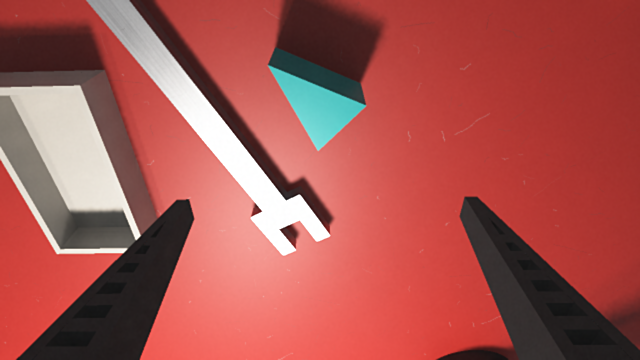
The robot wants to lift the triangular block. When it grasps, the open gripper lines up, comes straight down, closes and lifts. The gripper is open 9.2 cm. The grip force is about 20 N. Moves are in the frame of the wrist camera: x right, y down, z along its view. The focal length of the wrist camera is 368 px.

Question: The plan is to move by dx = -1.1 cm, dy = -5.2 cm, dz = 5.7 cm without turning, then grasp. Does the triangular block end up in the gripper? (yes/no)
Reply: yes

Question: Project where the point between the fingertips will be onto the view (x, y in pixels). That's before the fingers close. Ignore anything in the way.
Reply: [301, 94]

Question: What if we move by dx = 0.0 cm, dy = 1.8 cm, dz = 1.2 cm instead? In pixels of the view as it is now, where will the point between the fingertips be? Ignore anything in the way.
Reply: [325, 255]

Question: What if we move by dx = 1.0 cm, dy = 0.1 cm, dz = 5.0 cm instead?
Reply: [345, 202]
